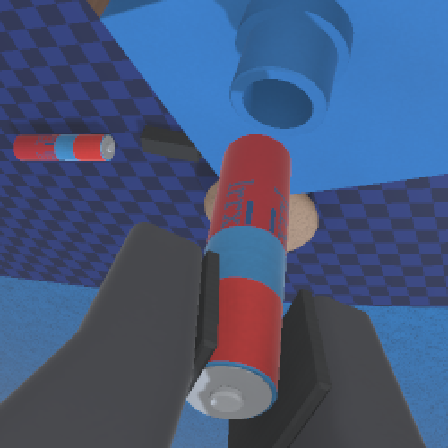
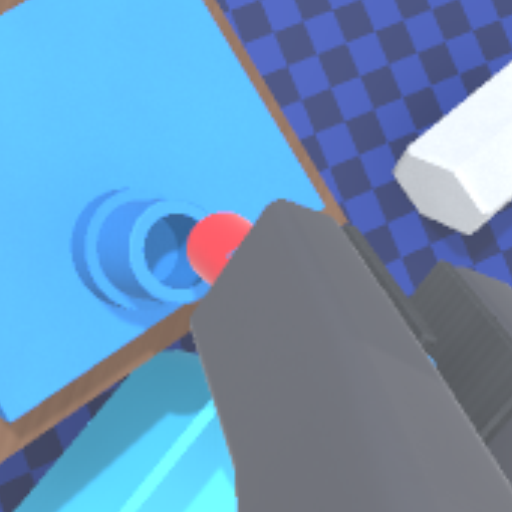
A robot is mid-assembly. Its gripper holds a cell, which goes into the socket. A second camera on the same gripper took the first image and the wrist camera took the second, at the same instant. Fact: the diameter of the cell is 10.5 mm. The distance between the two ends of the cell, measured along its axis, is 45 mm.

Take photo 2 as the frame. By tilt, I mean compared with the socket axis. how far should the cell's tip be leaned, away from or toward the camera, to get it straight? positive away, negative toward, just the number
-6°
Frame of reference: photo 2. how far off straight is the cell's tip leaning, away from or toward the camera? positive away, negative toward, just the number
+6°
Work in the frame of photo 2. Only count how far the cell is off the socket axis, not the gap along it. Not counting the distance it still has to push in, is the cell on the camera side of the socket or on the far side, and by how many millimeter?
On the far side, 0.7 mm.
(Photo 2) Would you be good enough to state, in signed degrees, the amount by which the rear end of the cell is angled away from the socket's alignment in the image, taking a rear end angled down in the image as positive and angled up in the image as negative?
+18°
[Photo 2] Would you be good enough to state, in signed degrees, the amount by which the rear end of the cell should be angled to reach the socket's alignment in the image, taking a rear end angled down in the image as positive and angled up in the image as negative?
-18°
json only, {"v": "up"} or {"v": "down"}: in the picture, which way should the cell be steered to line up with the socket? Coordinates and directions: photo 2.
{"v": "down"}
